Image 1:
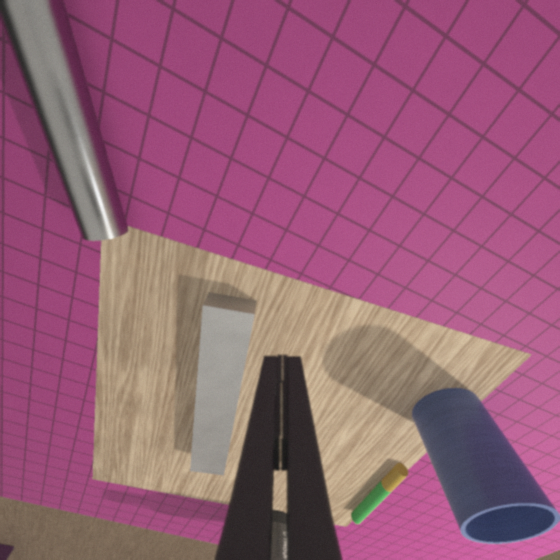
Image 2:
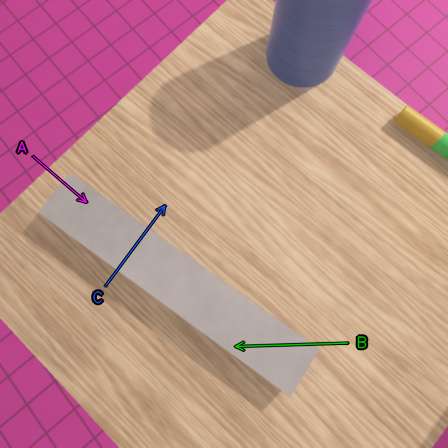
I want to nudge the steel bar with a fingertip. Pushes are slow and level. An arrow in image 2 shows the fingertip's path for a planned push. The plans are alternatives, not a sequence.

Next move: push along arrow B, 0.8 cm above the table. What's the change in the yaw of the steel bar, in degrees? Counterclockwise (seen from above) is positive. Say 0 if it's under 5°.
-14

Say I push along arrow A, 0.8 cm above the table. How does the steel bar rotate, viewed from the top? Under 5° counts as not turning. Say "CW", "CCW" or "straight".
straight

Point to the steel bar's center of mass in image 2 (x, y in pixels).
(175, 277)
